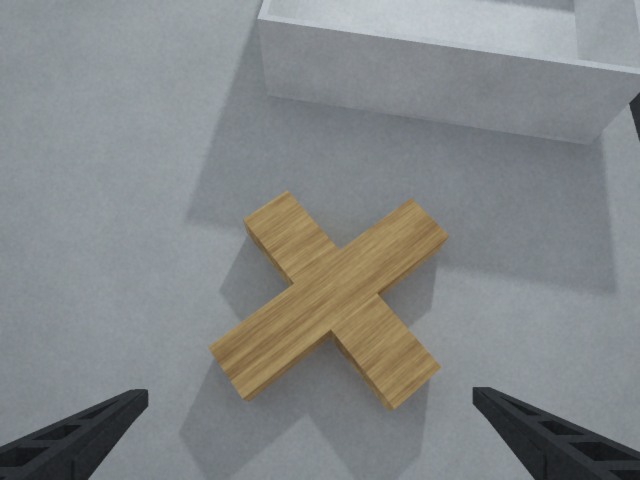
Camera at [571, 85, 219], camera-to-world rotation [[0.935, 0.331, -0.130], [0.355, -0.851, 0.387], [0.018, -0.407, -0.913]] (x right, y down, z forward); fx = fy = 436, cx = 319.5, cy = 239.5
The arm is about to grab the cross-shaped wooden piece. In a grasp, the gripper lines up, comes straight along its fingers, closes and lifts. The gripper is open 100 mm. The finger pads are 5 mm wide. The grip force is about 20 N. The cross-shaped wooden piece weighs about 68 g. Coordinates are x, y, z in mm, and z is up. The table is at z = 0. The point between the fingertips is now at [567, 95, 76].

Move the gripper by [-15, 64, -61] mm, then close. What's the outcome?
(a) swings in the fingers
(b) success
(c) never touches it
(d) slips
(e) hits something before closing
b

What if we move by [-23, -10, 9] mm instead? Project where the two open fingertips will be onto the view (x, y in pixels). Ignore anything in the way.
[49, 401] and [397, 399]
